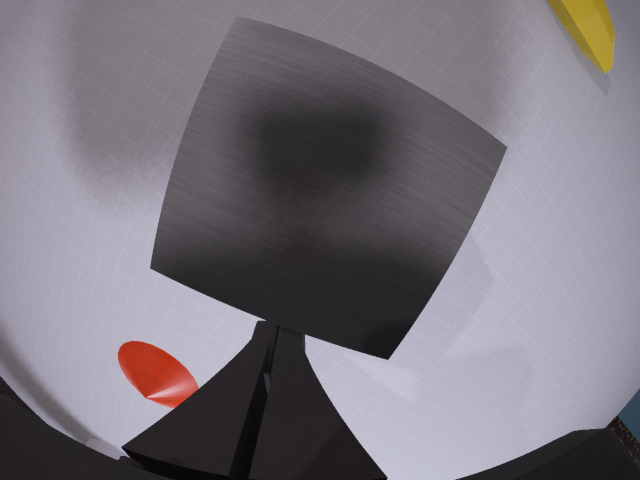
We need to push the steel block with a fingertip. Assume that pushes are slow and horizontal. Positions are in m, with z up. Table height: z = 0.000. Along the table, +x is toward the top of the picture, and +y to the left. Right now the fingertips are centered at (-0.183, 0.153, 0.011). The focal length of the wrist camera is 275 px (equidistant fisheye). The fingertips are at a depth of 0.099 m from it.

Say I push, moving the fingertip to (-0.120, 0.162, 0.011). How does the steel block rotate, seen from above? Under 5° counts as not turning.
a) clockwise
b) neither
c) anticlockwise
a

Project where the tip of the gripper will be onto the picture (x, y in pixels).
(242, 165)

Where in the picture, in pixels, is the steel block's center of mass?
(320, 187)

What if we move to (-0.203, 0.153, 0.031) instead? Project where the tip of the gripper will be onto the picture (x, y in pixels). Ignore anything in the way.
(281, 408)
